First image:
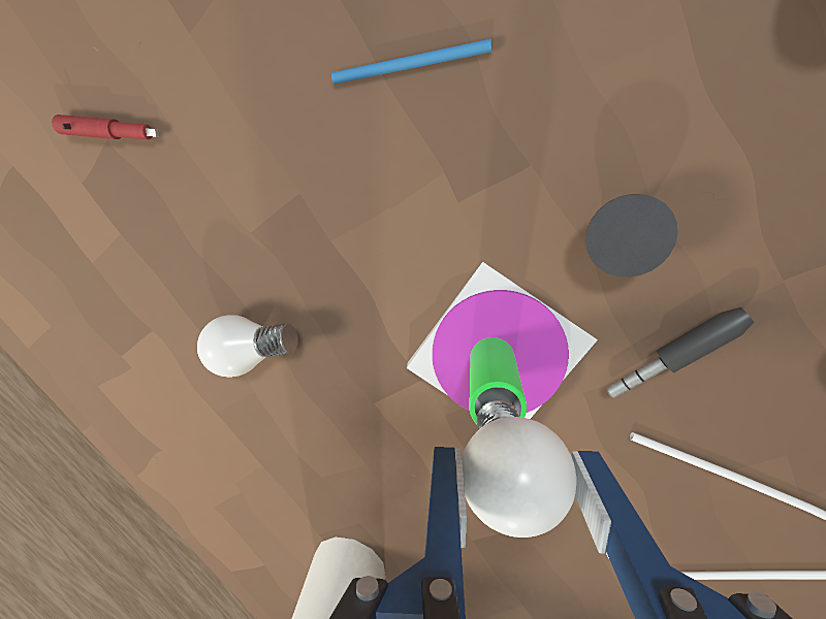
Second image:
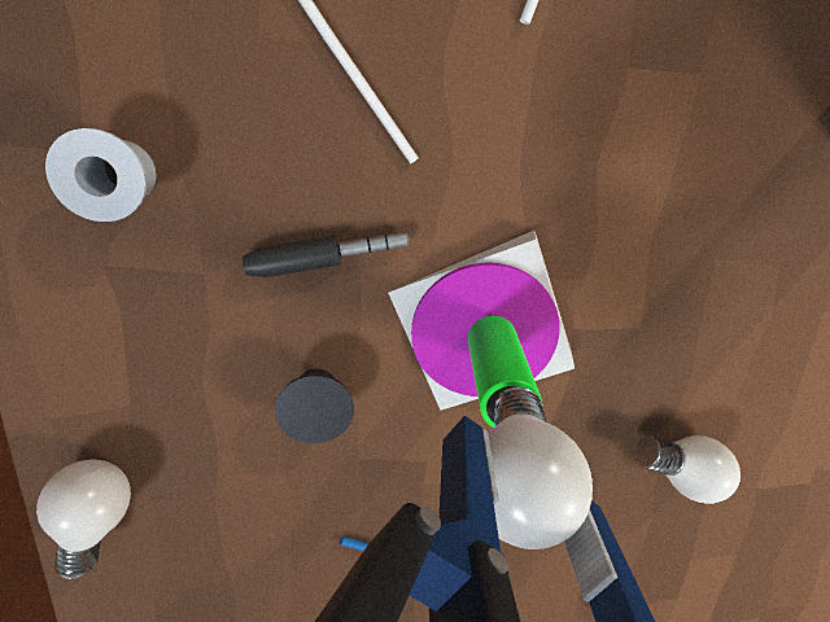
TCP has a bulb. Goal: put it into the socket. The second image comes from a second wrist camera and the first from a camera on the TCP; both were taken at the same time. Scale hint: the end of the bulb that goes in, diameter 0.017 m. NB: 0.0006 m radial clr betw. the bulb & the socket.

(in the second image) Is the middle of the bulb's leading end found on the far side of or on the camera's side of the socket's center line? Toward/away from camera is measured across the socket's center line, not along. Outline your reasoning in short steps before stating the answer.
The second image: leading end at (518, 406), socket at (511, 407)
The first image: leading end at (497, 418), socket at (497, 408)
Let g be the gap along the axis, d the offset away from the second image's camera, and s the offset to the right in the second image
s ≈ 2.5 mm
In the second image it looks 0.3 mm out along the axis: 0.6 g + 0.8 d - 0.01 s = 0.3
In the first image it looks 4.0 mm out along the axis: 0.46 g - 0.63 d + 0.63 s = 4.0
Solving: g = 2.9 mm, d = -1.7 mm
Final answer: camera's side
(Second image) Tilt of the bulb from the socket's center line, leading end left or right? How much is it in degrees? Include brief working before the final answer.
Leading end at (518, 406)
50 mm back along its center line: (531, 514)
If it were straight, that would be at (552, 518)
The difference has a component of 18.5 px left
At about 3.88 px/mm, that's 18.5 / 3.88 = 4.8 mm
Its tail end leans asin(4.8 / 50) = 6° that way, so its leading end points right
Final answer: 6° right
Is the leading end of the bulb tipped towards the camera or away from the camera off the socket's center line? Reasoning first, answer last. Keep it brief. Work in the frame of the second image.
If it were straight, the bulb would be seen about 37° from end-on
It's seen about 34° from end-on
Its tail end leans 37 - 34 = 3° towards the camera, so its leading end points away from the camera
Final answer: away
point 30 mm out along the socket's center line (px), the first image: (502, 450)
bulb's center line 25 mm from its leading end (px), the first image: (509, 452)
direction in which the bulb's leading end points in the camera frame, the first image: [0.03, -0.22, 0.98]
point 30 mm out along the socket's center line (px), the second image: (527, 465)
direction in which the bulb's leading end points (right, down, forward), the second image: [0.13, -0.38, 0.91]
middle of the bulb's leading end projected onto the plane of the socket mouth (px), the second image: (516, 401)
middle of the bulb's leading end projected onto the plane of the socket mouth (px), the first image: (497, 415)
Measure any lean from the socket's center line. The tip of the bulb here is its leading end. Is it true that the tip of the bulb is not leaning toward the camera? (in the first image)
Yes
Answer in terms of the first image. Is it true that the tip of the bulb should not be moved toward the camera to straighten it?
No
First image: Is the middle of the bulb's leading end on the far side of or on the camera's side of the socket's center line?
far side
